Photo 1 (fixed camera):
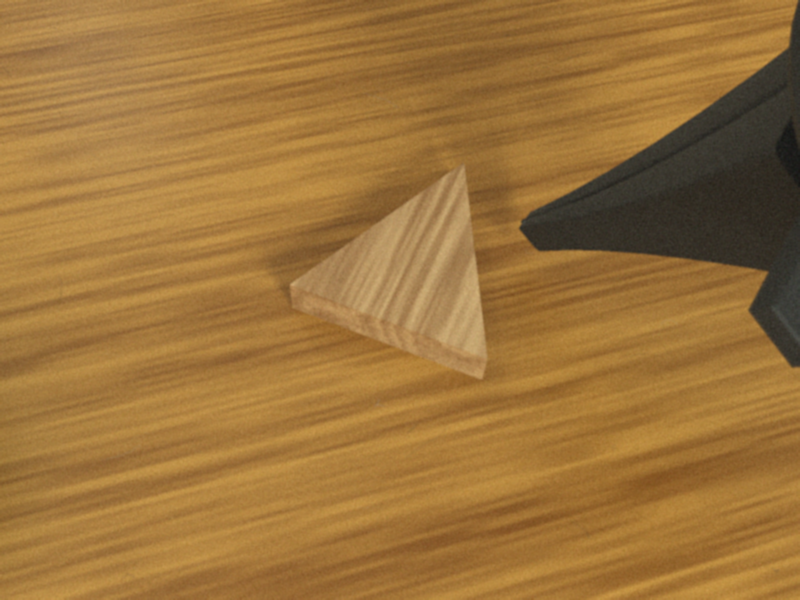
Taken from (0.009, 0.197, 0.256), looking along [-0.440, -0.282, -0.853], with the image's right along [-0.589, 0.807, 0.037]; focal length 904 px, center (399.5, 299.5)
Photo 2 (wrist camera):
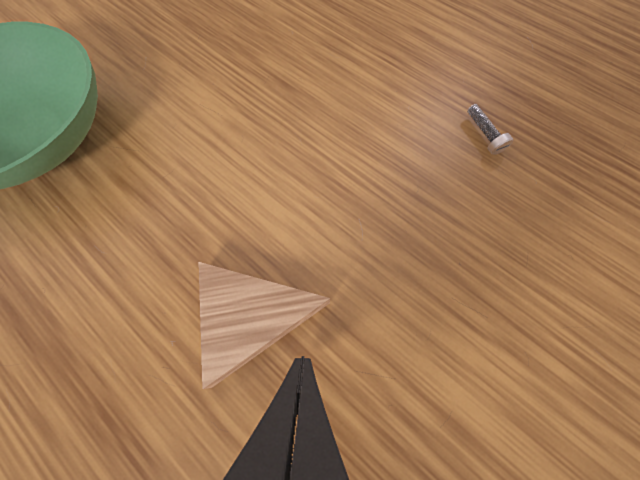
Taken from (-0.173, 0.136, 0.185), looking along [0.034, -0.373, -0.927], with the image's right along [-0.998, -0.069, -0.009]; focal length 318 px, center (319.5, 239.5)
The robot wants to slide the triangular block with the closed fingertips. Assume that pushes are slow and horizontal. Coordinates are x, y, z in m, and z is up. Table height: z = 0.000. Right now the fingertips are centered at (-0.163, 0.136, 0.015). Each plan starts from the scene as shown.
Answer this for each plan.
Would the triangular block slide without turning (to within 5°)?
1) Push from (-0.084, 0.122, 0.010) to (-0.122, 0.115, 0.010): Yes.
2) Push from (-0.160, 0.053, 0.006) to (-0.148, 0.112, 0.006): No.
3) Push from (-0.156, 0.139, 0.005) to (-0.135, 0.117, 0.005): Yes.
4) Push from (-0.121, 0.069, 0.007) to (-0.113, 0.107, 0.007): No.
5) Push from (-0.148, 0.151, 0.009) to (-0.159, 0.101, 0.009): No.
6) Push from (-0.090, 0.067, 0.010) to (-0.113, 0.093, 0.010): No.
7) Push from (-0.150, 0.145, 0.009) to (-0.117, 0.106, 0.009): No.
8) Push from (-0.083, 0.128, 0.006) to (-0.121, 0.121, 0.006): No.
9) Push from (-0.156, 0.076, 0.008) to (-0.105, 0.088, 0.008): No.
